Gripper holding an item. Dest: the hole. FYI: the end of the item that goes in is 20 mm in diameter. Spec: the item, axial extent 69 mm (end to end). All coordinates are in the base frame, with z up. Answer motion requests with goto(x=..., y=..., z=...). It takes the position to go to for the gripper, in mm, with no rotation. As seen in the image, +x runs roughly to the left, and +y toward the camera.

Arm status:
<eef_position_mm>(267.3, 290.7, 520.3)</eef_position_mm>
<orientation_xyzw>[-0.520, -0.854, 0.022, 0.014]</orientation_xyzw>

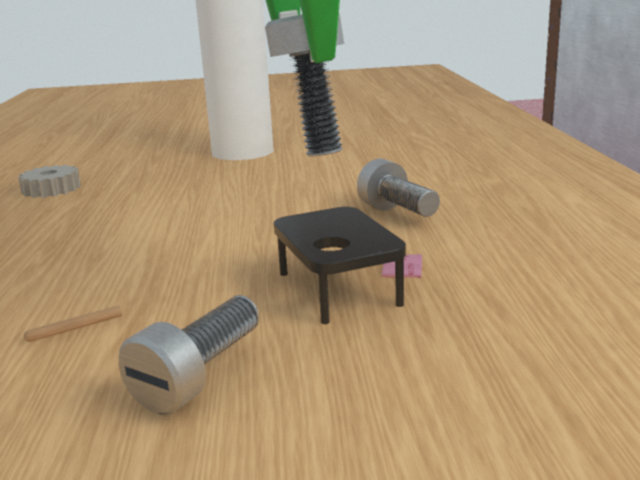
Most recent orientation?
[-0.520, -0.854, 0.022, 0.014]

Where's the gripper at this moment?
(267.3, 290.7, 520.3)
